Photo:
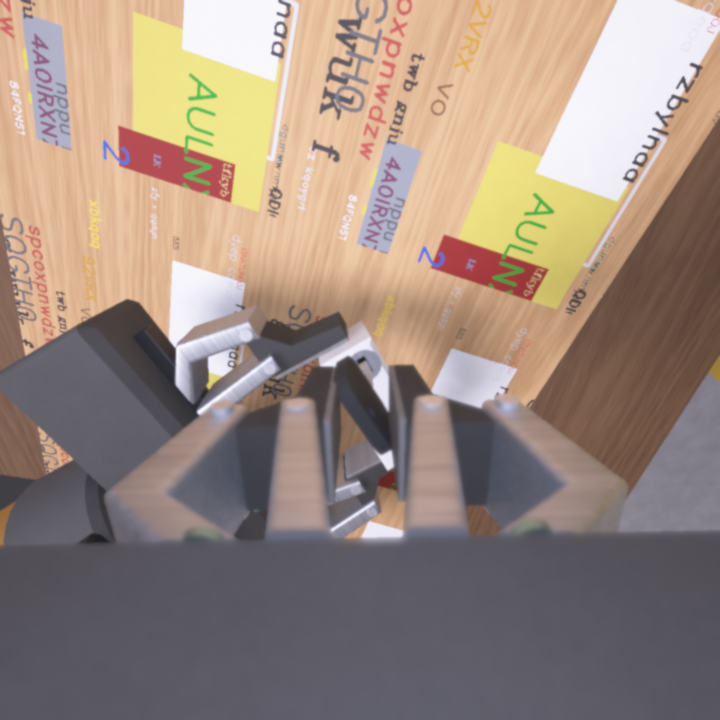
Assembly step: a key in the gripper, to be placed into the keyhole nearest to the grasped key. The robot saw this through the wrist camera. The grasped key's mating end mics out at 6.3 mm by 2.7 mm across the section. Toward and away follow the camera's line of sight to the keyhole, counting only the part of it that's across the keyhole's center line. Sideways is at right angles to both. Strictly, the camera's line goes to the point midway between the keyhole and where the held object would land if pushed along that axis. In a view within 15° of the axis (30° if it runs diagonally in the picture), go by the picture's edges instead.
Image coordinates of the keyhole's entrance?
(364, 365)

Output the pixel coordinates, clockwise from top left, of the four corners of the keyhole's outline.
(355, 360), (364, 355), (373, 371), (365, 375)

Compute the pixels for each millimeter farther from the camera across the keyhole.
2.6

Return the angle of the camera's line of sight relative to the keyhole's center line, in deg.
23

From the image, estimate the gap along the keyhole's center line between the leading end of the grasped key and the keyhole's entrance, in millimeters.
7.1

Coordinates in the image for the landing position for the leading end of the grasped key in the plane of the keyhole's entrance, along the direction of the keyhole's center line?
(361, 357)

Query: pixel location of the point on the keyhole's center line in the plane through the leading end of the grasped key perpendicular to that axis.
(367, 373)

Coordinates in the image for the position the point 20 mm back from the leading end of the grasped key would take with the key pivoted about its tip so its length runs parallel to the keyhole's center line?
(374, 388)

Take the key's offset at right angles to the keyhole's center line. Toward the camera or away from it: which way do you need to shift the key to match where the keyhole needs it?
Away

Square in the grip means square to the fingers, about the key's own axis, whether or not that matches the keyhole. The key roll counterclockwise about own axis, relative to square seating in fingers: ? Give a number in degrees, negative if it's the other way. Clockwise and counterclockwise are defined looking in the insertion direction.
31

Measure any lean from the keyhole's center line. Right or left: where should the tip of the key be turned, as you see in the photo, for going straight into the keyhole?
left

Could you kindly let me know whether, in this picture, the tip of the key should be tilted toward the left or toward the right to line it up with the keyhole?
The tip should be tilted toward the left.

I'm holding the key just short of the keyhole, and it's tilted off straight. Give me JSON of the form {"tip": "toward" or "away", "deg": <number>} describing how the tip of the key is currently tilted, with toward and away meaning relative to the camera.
{"tip": "away", "deg": 4}
